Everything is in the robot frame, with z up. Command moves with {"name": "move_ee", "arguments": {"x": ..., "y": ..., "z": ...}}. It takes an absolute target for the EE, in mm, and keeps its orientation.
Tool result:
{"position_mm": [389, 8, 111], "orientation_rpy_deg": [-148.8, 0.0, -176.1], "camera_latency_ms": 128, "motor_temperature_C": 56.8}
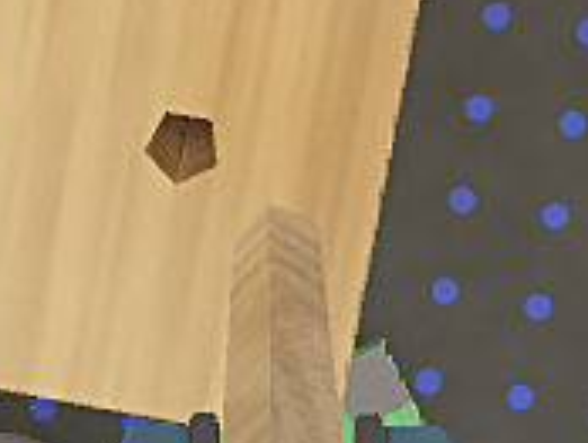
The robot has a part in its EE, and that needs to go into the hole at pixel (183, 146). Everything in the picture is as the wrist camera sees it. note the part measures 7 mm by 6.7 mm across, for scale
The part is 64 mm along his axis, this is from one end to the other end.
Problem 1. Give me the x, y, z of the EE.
[389, 8, 111]
